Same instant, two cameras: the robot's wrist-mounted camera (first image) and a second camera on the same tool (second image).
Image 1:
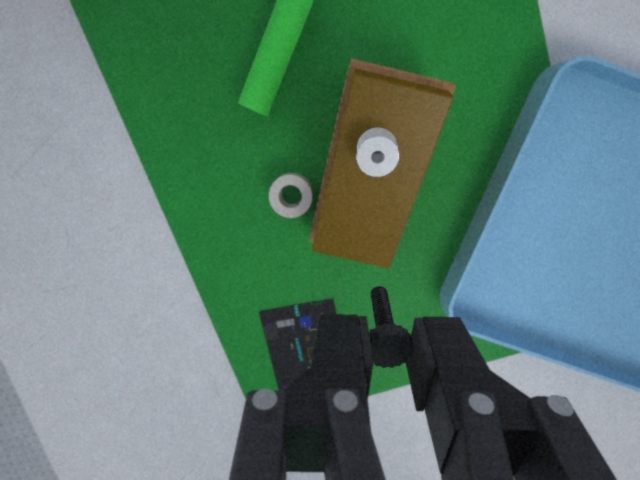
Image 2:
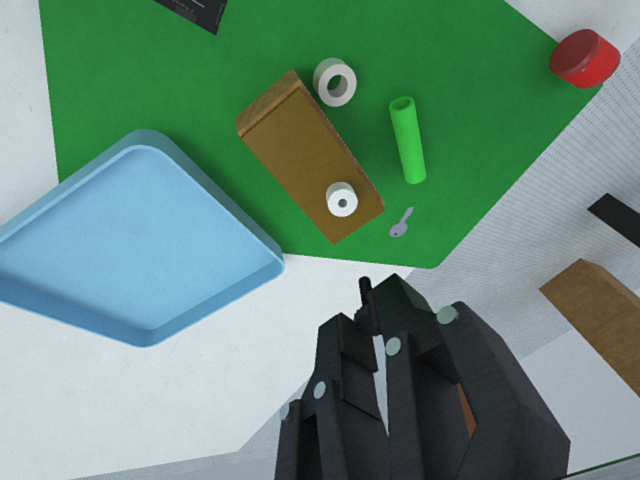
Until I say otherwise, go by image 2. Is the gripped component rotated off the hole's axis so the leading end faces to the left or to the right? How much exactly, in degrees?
Right, 5°
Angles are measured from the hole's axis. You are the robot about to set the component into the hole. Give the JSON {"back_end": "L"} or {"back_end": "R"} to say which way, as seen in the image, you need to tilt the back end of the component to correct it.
{"back_end": "R"}
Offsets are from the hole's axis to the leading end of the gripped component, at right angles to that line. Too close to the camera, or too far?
Too close.
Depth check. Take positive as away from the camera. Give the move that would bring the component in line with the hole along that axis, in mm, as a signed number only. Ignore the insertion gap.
+7.4
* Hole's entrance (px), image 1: (377, 157)
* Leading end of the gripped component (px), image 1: (378, 292)
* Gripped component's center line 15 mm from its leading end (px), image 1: (385, 329)
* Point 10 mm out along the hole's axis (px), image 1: (378, 165)
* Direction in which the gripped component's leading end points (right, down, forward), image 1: [0.00, -0.55, 0.84]
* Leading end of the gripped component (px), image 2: (364, 280)
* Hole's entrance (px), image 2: (342, 203)
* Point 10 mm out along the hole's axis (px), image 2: (345, 209)
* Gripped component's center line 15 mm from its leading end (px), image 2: (369, 308)
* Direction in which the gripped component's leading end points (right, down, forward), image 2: [0.00, -0.55, 0.84]
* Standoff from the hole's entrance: 9.00 cm
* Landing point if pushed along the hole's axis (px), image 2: (336, 194)
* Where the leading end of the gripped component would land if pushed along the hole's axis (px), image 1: (373, 172)
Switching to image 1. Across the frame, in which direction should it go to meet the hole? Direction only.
right
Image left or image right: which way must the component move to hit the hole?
Image right
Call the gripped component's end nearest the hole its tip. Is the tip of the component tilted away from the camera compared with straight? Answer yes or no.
no
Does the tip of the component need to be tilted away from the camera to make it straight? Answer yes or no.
yes
